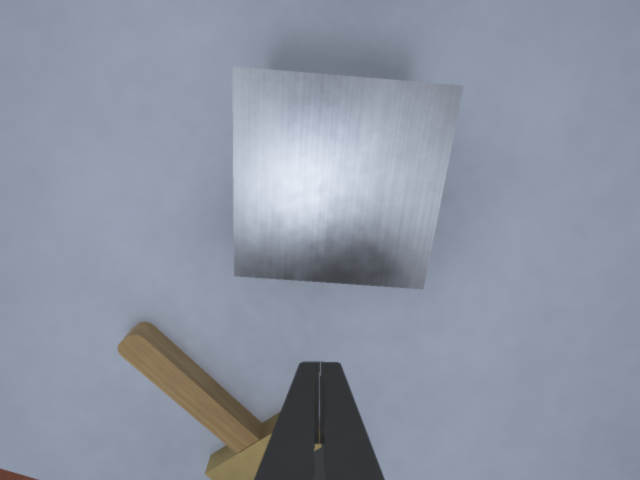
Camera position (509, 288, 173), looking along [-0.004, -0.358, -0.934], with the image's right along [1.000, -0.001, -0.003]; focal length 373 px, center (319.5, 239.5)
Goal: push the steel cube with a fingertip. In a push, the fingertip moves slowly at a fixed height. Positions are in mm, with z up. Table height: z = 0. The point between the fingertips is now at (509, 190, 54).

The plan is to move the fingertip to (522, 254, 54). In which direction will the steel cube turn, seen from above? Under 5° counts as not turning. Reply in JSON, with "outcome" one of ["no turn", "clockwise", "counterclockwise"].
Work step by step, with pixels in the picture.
The push goes from (320, 365) to (360, 210).
In the picture, it goes mostly up.
The center of mass is at (334, 170). Projected to the push's height, it's at (337, 183).
The push's line passes right of the center of mass.
Pushing up, right of the center of mass, turns it counterclockwise.
Answer: {"outcome": "counterclockwise"}

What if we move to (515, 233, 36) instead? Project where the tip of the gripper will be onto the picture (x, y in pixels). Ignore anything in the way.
(335, 247)

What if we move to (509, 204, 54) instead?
(319, 336)

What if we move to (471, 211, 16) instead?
(240, 274)

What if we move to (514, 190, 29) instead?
(332, 327)

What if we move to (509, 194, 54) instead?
(320, 356)

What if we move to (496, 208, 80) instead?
(278, 375)

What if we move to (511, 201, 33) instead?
(326, 313)

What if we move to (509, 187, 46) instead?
(320, 359)
